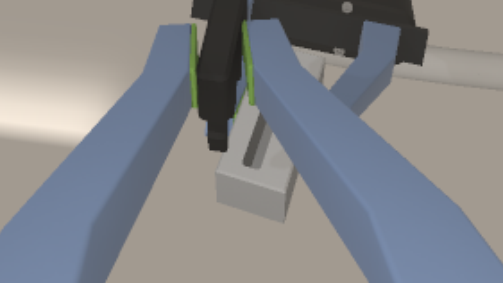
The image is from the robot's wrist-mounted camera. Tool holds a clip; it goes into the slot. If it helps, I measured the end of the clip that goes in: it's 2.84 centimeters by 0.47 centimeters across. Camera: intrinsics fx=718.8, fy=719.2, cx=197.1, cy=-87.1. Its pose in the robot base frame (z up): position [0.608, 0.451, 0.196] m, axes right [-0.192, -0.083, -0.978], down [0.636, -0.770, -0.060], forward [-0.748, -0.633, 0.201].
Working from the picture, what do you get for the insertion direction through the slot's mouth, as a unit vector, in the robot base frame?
[0.00, -1.00, 0.03]

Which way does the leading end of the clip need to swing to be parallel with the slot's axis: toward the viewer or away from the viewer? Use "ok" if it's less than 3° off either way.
ok

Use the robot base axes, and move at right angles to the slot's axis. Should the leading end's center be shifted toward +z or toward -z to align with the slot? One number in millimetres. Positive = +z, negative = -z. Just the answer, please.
-8.9

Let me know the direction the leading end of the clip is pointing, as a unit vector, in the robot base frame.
[0.02, -1.00, 0.03]
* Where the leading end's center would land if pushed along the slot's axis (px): (228, 160)
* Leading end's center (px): (226, 109)
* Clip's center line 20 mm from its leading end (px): (224, 59)
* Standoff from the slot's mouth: 24.8 mm

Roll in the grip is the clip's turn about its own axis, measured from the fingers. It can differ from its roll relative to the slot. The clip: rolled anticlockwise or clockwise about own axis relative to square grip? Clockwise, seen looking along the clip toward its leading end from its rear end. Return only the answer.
Clockwise

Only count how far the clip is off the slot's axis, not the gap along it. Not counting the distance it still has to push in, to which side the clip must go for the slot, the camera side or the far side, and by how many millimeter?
To the far side, 11.8 mm.

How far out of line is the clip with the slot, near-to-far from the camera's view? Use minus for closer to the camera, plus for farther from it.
-11.8 mm

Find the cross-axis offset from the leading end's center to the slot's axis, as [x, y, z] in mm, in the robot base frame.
[-13.3, -0.3, -8.9]

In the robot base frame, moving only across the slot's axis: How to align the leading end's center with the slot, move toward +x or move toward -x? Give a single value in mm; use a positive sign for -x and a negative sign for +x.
13.3

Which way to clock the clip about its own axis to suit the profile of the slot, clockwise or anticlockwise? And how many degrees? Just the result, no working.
9.2° clockwise

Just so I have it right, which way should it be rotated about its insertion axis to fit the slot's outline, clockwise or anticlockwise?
Clockwise
